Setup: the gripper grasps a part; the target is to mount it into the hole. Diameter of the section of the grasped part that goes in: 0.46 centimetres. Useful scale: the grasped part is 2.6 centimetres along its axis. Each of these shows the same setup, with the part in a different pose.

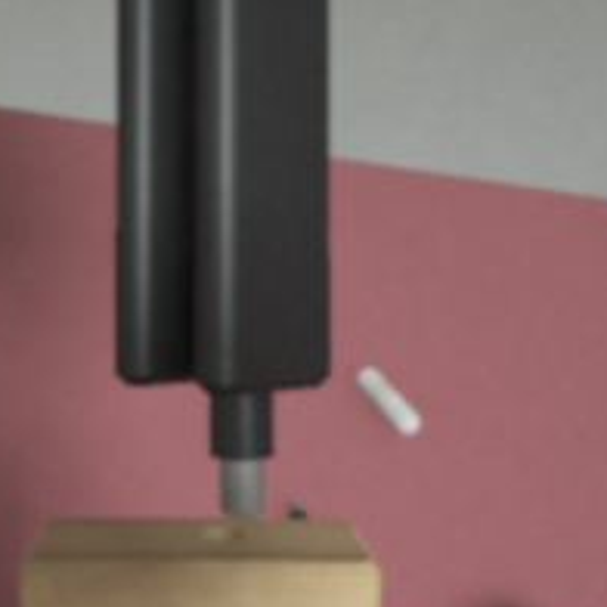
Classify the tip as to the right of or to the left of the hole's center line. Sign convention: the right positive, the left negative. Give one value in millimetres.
2.6
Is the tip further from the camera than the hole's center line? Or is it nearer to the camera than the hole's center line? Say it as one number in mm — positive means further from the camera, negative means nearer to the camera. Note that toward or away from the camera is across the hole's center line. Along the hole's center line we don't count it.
2.3
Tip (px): [243, 511]

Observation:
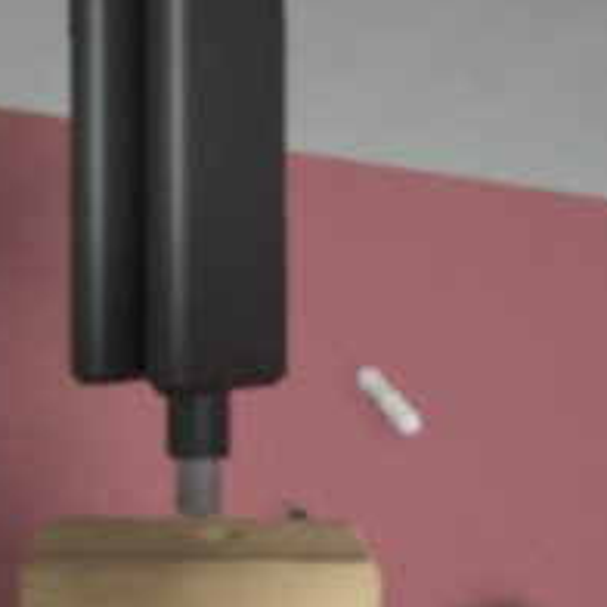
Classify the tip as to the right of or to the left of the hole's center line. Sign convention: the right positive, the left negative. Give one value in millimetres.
-1.9
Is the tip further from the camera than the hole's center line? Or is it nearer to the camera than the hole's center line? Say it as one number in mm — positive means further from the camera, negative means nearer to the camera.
0.8
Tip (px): [198, 511]

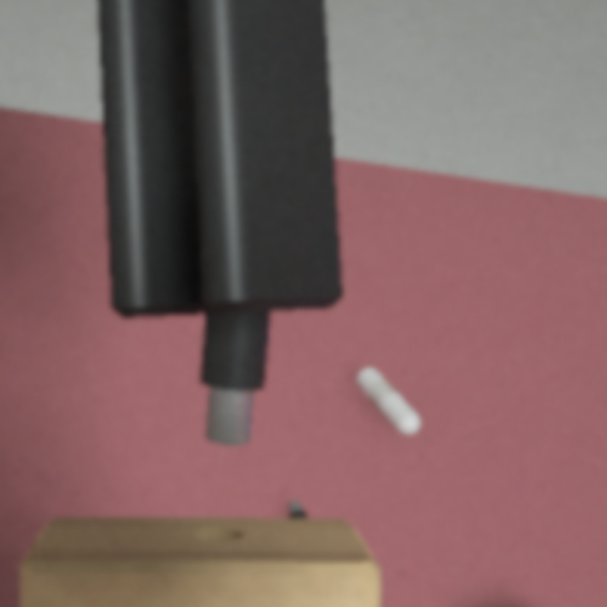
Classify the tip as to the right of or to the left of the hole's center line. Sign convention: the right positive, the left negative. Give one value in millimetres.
1.0
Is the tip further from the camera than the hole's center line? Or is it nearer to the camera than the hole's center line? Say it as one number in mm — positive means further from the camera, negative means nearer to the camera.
1.3
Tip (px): [227, 439]

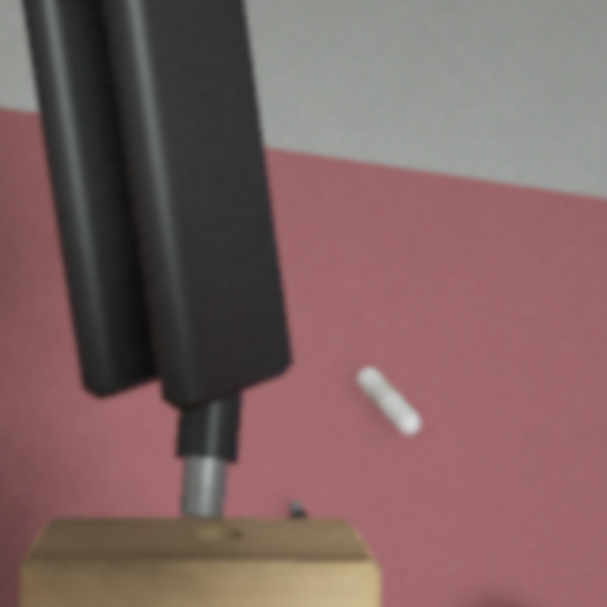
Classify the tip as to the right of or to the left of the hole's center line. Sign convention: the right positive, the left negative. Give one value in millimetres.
-1.7
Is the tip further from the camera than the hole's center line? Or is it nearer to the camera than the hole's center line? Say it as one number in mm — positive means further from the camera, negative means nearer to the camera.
1.7
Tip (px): [201, 517]

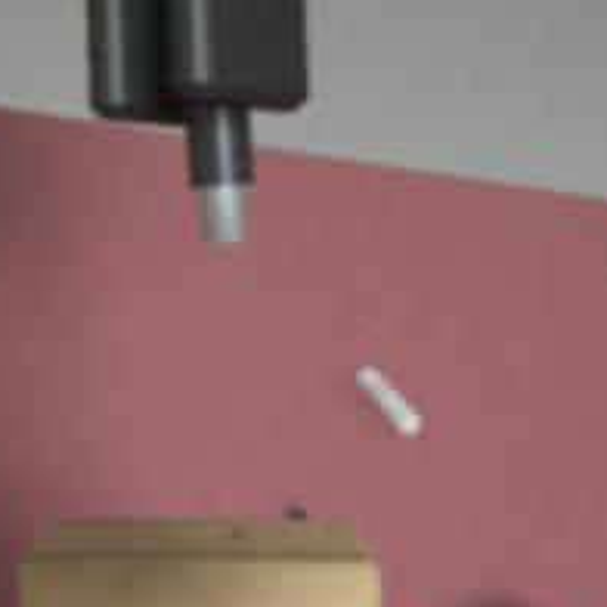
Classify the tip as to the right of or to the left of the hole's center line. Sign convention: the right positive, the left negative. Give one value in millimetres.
1.1
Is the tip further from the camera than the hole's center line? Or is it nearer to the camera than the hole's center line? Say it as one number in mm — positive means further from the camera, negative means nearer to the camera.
1.0
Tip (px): [226, 242]

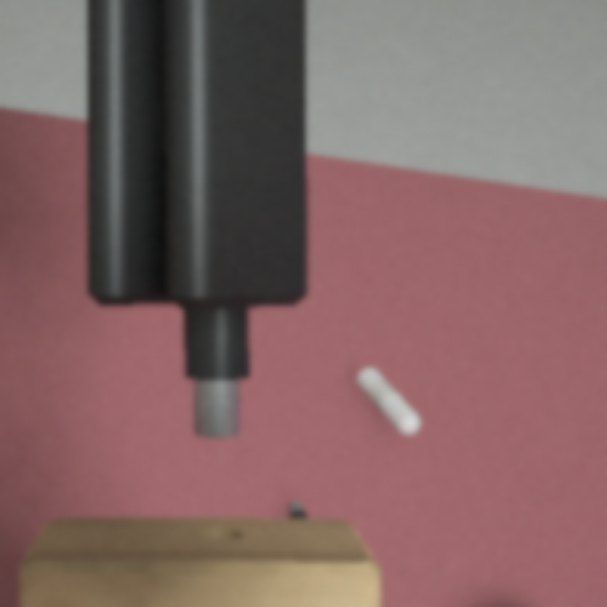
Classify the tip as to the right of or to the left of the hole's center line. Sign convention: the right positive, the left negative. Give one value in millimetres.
0.0
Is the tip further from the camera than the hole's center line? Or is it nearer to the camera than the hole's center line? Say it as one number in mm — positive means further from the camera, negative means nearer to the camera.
0.0
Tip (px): [217, 434]
